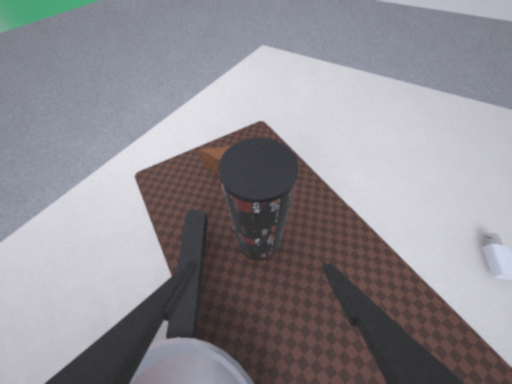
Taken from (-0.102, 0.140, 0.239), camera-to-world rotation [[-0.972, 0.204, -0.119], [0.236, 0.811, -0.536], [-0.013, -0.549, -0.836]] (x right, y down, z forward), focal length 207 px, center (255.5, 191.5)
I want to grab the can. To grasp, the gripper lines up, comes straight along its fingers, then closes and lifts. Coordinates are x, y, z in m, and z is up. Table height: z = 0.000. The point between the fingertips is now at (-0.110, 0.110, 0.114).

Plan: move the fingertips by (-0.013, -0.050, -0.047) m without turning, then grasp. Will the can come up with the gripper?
Yes.

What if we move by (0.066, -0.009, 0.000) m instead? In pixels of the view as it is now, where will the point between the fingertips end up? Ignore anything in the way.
(144, 277)

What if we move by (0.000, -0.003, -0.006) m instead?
(258, 262)

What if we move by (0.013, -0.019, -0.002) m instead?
(233, 240)
